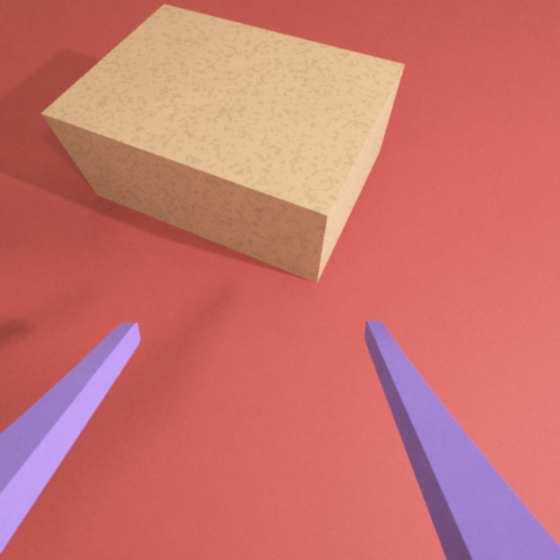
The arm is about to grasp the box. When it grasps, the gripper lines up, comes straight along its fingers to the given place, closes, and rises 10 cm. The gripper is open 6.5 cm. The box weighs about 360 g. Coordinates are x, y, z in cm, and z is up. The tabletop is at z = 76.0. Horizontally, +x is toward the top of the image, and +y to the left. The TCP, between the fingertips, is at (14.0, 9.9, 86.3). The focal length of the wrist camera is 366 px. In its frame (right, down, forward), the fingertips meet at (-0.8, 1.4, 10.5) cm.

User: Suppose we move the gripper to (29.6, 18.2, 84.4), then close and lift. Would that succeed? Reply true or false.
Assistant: false

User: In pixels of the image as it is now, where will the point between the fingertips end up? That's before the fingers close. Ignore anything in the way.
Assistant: (111, 67)

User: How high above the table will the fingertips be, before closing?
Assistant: 8.4 cm

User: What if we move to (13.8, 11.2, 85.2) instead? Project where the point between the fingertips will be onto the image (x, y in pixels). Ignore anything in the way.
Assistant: (213, 350)

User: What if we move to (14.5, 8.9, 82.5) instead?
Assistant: (288, 352)

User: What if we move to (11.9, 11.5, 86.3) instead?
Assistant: (190, 406)
